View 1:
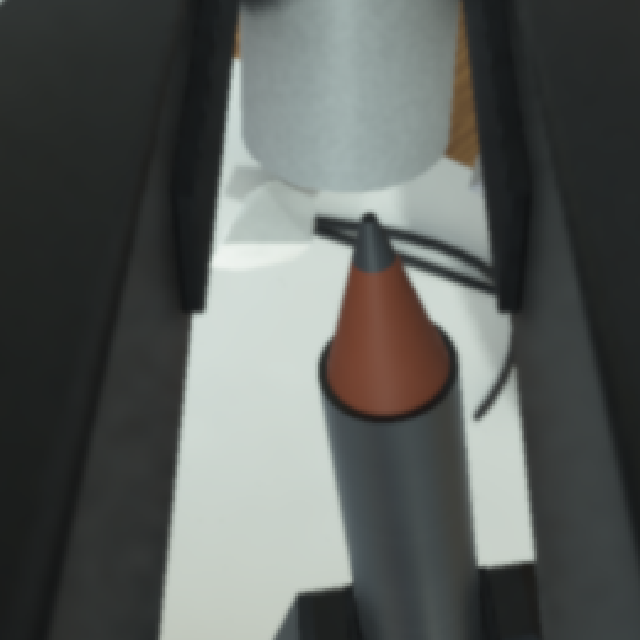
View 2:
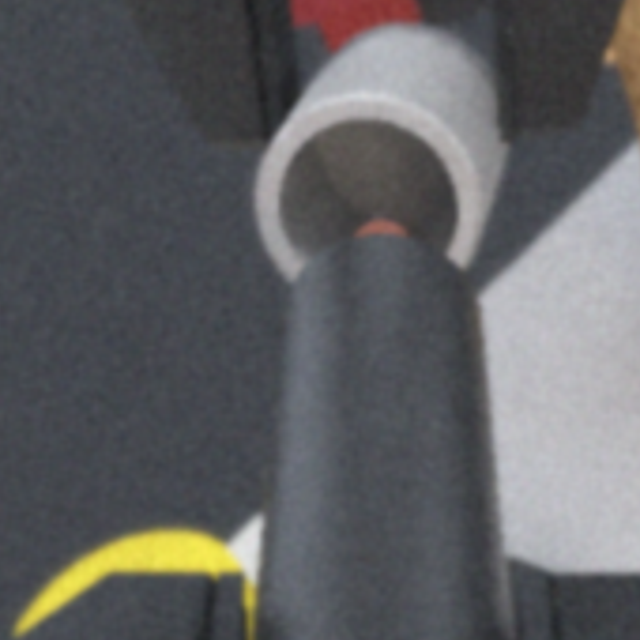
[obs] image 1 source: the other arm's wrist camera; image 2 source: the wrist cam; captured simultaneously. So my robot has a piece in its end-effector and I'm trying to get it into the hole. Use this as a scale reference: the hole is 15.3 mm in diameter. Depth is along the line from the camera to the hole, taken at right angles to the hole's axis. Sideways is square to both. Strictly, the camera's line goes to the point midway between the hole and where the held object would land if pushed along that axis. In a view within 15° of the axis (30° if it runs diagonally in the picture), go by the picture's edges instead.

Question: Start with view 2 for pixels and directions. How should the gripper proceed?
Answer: Swing the piece's rear end 9° left, pivoting on its leading end. Move the piece 1.5 mm left and 2.5 mm away from the camera. Then push it straight in.
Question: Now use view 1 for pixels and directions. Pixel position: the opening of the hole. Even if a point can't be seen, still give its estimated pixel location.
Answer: (345, 131)
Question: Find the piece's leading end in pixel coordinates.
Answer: (368, 217)
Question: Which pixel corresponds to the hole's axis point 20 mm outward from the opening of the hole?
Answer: (339, 298)
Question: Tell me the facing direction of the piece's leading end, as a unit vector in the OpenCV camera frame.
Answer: [-0.10, -0.83, -0.55]
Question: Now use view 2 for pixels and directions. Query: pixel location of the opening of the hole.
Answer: (368, 209)
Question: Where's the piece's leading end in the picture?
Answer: (382, 222)
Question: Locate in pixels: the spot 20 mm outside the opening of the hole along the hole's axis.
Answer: (330, 286)
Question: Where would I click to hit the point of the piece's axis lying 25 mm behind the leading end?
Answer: (382, 355)
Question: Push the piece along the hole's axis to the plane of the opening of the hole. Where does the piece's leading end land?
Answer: (396, 191)
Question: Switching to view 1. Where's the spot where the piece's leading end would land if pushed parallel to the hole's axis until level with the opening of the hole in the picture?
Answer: (372, 141)
